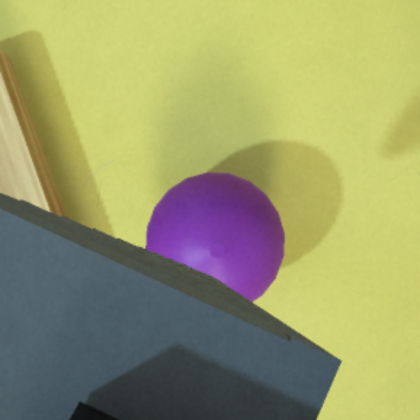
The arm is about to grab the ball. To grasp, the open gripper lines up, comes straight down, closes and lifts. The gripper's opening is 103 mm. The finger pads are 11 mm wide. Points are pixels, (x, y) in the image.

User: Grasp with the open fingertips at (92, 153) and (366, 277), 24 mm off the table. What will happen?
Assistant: It's held firmly, and lifts cleanly.
